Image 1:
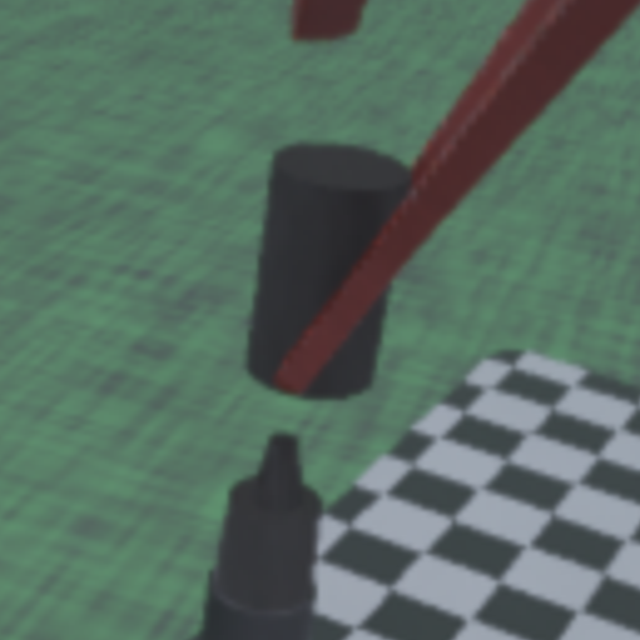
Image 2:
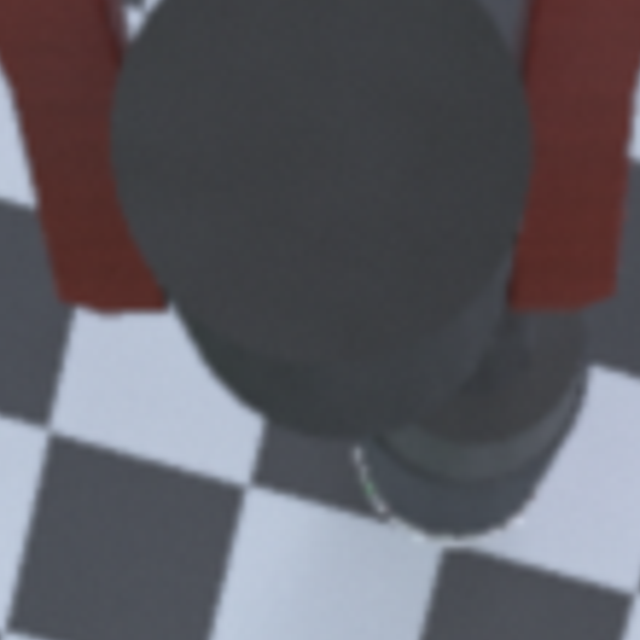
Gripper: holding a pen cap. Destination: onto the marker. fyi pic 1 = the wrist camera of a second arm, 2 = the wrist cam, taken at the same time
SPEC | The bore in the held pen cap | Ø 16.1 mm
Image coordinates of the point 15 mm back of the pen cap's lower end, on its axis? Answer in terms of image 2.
[331, 214]

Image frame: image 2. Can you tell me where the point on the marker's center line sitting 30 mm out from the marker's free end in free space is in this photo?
[500, 201]

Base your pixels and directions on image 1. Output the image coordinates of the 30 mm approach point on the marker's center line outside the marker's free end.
[315, 236]

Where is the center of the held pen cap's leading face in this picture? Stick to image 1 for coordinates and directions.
[309, 371]

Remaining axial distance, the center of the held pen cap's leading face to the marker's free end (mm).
7.2 mm

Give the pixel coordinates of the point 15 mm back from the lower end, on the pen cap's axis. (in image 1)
[324, 272]

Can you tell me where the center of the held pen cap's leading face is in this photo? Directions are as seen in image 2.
[339, 269]

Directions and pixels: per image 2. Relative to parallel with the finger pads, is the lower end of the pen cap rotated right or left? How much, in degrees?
0 deg

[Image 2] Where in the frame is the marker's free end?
[480, 307]

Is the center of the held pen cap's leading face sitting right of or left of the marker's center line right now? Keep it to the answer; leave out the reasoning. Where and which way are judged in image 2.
left

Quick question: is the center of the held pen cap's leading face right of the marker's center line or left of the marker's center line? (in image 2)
left

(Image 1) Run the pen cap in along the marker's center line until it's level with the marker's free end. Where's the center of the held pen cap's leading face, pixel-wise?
[301, 416]

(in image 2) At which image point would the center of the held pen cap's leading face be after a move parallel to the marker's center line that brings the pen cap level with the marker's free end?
[342, 291]

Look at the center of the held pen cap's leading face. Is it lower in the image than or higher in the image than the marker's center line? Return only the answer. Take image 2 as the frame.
higher

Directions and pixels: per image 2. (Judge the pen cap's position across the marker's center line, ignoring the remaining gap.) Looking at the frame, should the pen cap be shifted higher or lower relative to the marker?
Lower

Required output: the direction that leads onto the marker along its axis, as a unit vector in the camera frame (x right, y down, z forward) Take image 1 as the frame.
[-0.08, 0.83, 0.55]

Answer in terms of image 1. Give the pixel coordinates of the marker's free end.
[284, 440]
